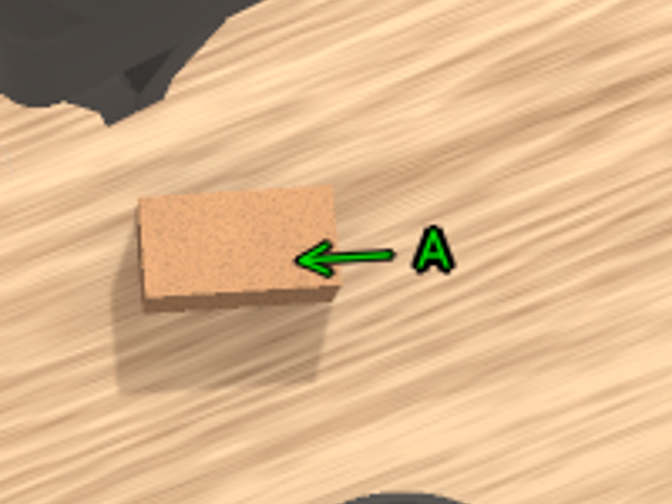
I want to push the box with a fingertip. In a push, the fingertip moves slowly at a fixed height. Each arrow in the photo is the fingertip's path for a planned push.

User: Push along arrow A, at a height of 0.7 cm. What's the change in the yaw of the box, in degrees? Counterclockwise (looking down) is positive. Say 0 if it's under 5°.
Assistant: 0
